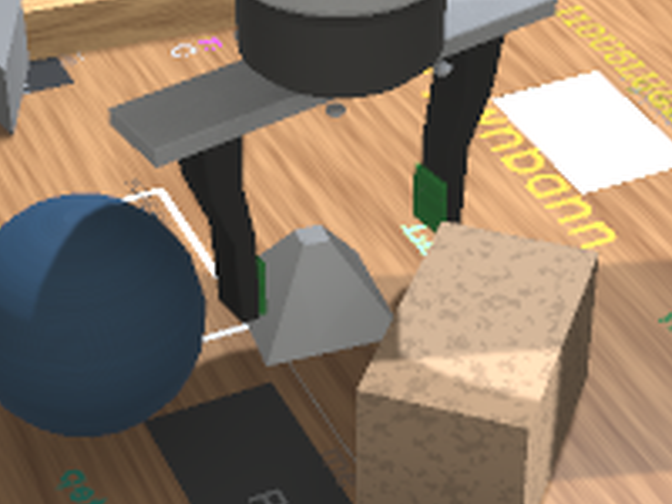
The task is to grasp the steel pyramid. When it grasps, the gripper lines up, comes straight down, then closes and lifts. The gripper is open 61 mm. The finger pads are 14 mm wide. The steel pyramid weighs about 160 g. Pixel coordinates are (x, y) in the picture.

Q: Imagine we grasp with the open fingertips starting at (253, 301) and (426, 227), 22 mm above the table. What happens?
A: It slips out of the fingers as they lift.
